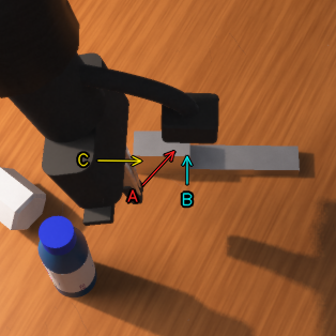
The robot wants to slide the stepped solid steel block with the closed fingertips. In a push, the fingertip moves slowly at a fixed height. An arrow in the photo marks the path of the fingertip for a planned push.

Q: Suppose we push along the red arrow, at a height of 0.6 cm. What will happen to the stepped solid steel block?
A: It slides, and turns clockwise by about 20° (seen from above).
